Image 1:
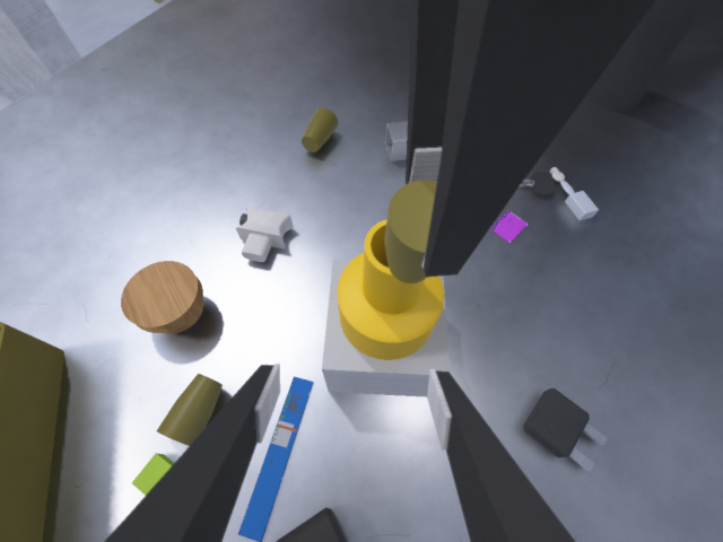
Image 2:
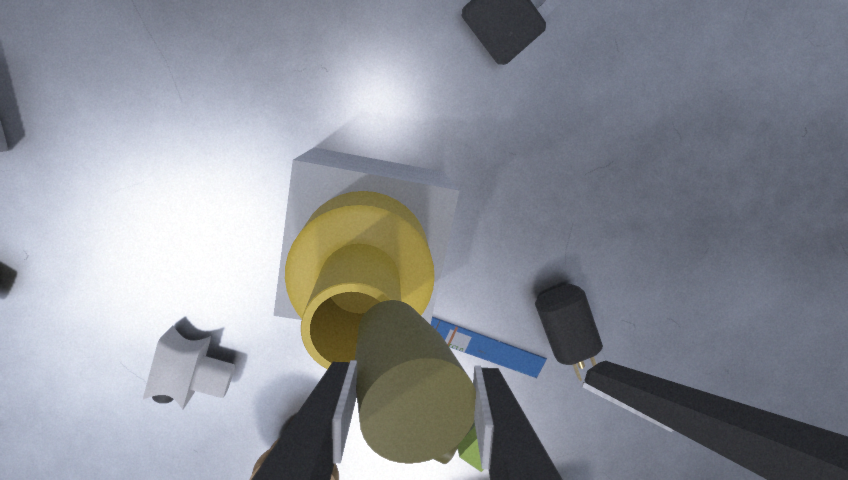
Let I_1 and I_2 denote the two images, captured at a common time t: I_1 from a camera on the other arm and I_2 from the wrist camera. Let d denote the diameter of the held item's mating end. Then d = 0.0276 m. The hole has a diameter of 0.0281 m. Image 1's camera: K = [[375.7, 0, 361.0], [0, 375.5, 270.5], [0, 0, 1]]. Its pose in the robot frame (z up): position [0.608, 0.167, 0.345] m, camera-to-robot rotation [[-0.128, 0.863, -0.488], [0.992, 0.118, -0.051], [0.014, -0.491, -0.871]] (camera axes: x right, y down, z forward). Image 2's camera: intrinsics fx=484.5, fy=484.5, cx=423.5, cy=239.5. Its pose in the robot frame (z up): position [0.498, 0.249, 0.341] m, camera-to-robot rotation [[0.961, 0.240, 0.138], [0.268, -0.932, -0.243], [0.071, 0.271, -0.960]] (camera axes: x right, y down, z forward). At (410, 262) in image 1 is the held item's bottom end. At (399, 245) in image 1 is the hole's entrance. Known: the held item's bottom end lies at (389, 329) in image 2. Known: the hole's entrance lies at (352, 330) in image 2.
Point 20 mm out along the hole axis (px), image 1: (403, 220)
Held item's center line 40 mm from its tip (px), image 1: (426, 221)
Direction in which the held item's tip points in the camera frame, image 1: [-0.03, 0.35, 0.94]
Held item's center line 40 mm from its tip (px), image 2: (415, 400)
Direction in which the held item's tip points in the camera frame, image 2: [-0.23, -0.27, 0.94]
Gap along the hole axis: 4.4 mm
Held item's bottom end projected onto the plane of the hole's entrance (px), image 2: (389, 323)
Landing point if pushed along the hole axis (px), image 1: (408, 267)
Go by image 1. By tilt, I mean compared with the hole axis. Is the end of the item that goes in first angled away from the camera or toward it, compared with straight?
away
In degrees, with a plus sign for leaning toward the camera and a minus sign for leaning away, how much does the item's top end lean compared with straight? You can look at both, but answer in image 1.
+9°
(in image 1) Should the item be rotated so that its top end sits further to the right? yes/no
no
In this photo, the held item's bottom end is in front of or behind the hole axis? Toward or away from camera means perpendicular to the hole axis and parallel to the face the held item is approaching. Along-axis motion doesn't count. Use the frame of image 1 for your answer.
In front
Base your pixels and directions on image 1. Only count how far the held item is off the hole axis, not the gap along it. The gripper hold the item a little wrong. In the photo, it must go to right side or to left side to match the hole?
Left side
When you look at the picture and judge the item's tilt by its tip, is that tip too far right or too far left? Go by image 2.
The tip is too far left.
